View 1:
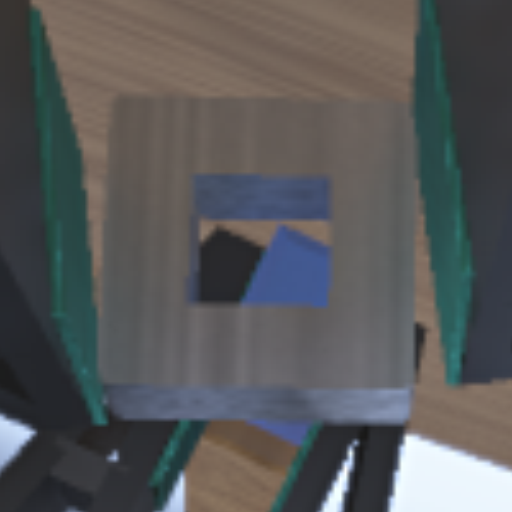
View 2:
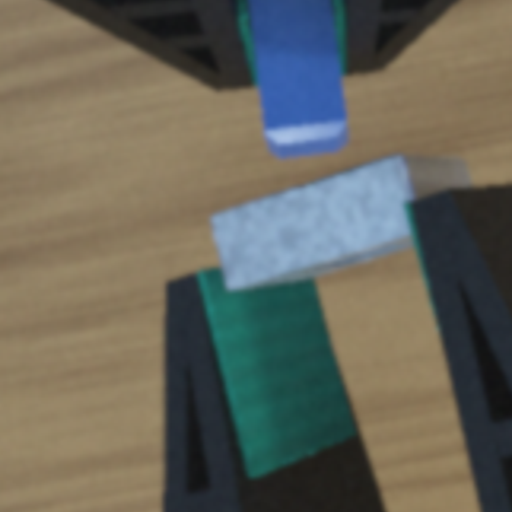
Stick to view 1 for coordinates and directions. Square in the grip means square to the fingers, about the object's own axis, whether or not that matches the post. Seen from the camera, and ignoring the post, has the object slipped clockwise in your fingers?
Yes
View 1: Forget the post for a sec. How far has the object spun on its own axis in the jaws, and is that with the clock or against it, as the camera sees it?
8 degrees with the clock
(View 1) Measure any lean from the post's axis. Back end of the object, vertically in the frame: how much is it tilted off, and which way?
9°, up
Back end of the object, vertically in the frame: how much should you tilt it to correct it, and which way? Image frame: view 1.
9°, down
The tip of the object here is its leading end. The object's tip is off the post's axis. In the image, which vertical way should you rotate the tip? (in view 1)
Up
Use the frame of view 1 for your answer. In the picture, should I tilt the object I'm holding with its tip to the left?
Yes
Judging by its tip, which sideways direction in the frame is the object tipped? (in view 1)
Right
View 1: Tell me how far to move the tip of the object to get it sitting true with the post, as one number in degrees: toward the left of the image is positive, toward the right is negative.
4°
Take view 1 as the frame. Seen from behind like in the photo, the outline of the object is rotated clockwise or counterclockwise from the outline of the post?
counterclockwise
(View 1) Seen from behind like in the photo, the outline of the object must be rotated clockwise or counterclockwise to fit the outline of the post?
clockwise
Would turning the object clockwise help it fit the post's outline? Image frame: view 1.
Yes.
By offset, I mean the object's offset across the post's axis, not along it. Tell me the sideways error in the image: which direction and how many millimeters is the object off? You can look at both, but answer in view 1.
Left, 3 mm
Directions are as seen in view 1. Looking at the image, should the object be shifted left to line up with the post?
No
